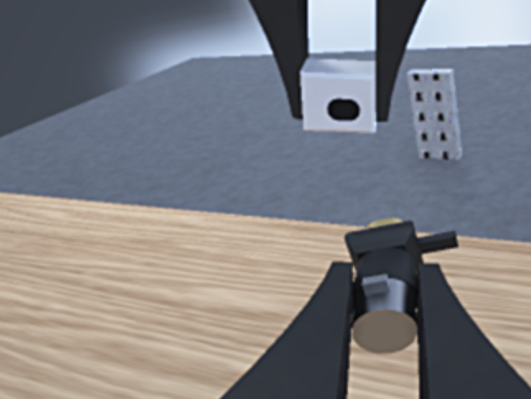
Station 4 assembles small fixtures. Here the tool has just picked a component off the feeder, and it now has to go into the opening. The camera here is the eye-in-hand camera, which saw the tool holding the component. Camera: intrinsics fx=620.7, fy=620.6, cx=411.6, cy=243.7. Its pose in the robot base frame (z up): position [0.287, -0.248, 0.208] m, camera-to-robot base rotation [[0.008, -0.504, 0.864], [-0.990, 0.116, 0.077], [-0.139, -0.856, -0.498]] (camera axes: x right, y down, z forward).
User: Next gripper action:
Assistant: Tilt the component's tail end 2° left and 3° towards the camera, pivoting on its leading end. Roll it 14° clockwise, as seen from its tail end. Shift the component 0.0187 m left and 0.0042 m towards the camera. Then guide it straight in.
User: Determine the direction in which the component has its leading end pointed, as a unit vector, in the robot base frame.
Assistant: [0.99, 0.02, 0.10]
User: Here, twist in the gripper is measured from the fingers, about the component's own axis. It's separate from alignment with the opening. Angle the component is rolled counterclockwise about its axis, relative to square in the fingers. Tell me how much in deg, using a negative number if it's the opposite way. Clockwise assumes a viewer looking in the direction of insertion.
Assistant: 14
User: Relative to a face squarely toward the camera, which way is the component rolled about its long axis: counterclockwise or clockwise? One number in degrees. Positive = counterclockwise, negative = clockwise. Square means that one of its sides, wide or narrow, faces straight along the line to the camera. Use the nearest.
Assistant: 14
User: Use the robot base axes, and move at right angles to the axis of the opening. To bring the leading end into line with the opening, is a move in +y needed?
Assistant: Yes
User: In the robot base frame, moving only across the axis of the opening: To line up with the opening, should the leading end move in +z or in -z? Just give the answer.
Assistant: +z
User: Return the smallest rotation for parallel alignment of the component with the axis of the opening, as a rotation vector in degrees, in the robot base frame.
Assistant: [0, 3, -1]
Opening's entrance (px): (343, 109)
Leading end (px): (386, 230)
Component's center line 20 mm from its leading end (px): (385, 278)
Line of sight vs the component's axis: 35°
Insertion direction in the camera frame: [0.00, -0.54, 0.84]
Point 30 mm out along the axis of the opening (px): (334, 144)
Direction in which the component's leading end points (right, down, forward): [-0.02, -0.59, 0.81]
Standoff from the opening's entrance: 0.0695 m
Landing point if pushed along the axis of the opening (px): (393, 130)
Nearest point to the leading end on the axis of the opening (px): (318, 205)
